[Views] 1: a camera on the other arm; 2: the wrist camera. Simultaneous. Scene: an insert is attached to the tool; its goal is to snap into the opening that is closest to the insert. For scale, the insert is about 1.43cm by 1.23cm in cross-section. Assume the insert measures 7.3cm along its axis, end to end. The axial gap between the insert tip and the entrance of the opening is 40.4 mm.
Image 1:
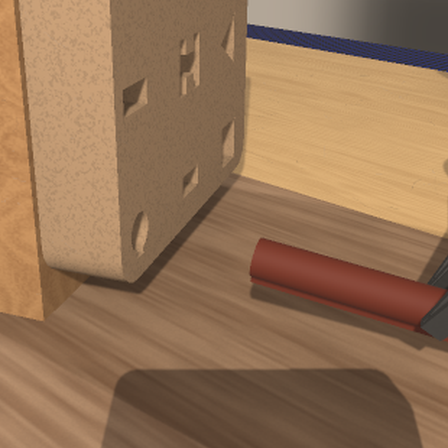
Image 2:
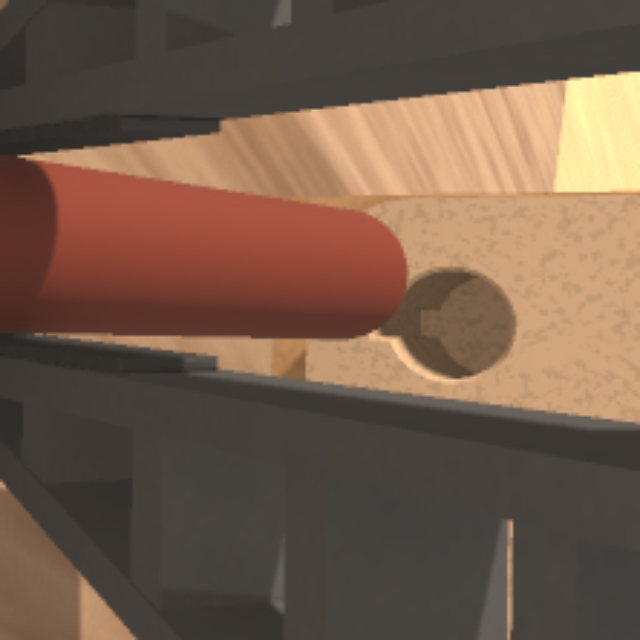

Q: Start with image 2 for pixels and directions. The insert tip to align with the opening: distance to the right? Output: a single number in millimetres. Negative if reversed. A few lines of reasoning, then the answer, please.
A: Tip at (340, 274), opening at (450, 324)
Gap along the axis ≈ 40.4 mm
Pushed straight in, it lands at (451, 286)
Its miss has a component of 2.2 px to the right
Scale that way ≈ 9.47 px/mm
Offset = 2.2 / 9.47 = 0.2 mm
Answer: -0.2
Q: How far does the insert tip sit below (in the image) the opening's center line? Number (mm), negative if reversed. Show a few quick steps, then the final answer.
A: Tip at (340, 274), opening at (450, 324)
Gap along the axis ≈ 40.4 mm
Pushed straight in, it lands at (451, 286)
Its miss has a component of 38.5 px toward the top of the picture
Scale that way ≈ 8.61 px/mm
Offset = 38.5 / 8.61 = 4.5 mm
Answer: -4.5
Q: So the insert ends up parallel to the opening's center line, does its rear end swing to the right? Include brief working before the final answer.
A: Tip at (340, 274)
30 mm back along its center line: (168, 259)
If it were straight, that would be at (217, 261)
The difference has a component of 51.1 px to the left
At about 12.43 px/mm, that's 51.1 / 12.43 = 4.1 mm
Its rear end leans asin(4.1 / 30) = 8° that way, so its tip points to the right
Answer: Yes
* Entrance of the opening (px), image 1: (139, 231)
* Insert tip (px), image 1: (256, 256)
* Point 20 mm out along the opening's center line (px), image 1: (197, 240)
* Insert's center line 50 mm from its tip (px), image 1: (424, 306)
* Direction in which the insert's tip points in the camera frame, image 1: [-0.92, -0.26, 0.30]
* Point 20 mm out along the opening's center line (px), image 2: (400, 323)
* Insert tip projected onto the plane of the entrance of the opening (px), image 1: (134, 237)
